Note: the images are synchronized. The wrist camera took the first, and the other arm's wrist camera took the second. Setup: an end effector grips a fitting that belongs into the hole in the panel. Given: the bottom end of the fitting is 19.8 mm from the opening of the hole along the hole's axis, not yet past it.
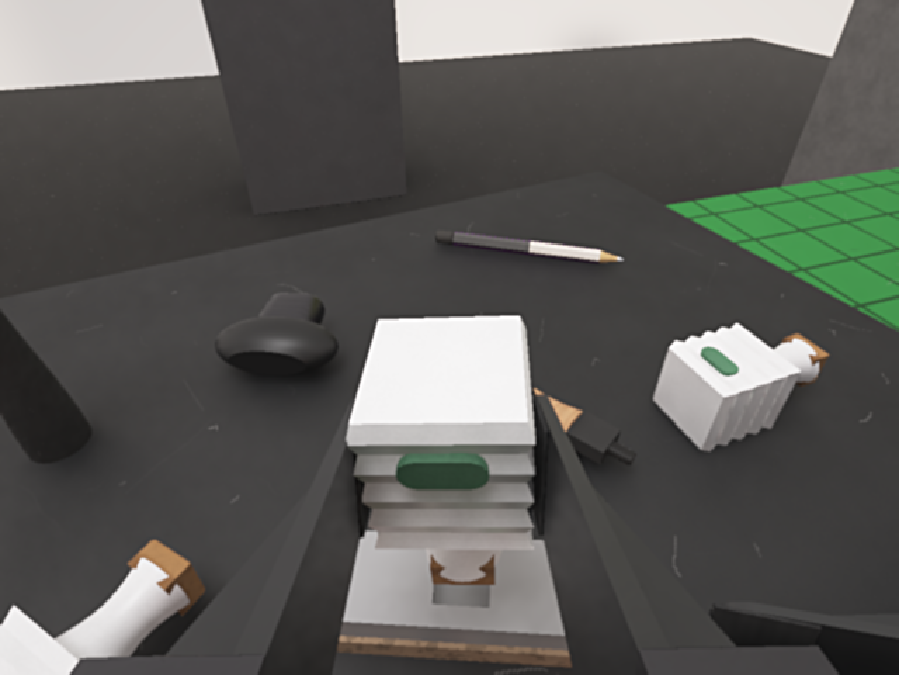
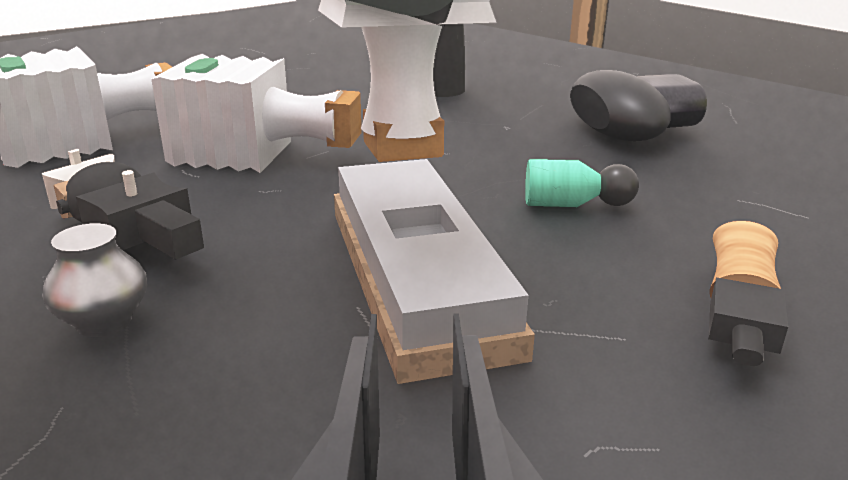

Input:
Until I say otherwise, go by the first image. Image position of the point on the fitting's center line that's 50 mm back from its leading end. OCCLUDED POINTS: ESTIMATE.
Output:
[450, 427]

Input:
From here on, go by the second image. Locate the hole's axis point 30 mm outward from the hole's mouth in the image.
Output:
[420, 107]

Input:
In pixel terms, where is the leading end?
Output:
[402, 150]

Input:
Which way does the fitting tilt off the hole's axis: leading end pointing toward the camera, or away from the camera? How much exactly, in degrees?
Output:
Toward, 4°

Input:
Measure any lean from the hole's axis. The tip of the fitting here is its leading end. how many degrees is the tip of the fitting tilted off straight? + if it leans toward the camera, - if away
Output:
+4°

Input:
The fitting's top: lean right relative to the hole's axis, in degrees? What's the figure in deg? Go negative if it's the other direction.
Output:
0

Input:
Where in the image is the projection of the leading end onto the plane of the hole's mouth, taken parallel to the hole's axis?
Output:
[403, 224]

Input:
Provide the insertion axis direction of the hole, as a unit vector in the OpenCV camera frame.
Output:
[-0.01, 0.88, 0.47]

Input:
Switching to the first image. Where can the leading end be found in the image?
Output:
[465, 556]

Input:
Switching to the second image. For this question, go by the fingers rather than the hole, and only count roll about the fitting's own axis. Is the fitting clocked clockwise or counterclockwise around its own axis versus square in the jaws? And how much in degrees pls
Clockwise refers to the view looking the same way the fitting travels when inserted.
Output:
Clockwise, 4°

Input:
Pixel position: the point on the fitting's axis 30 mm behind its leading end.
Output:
[401, 21]

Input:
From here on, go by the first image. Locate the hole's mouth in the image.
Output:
[462, 577]

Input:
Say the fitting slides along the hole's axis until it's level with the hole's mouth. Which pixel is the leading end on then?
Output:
[464, 593]

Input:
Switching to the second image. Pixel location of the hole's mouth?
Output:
[419, 220]

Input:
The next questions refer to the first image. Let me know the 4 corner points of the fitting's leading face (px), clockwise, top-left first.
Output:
[439, 531], [493, 531], [493, 585], [434, 584]

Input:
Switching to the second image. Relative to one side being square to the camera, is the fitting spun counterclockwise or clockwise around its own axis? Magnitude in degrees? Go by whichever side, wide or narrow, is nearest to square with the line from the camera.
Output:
Counterclockwise, 14°

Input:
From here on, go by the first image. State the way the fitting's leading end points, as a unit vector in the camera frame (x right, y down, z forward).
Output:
[0.07, 0.80, 0.59]

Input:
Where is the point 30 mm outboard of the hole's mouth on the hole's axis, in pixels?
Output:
[462, 519]

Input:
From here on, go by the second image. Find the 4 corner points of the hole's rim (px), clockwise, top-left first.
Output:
[381, 210], [440, 204], [459, 231], [395, 238]

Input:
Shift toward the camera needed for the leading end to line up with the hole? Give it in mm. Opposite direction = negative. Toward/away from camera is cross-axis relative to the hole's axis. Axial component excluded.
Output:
-2.0

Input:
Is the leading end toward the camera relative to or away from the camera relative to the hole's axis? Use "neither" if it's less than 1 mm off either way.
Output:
Toward

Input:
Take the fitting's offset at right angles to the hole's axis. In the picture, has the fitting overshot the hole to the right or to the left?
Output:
It has overshot to the left.

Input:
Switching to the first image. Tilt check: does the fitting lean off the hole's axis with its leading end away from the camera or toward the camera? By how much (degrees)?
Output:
Toward, 1°
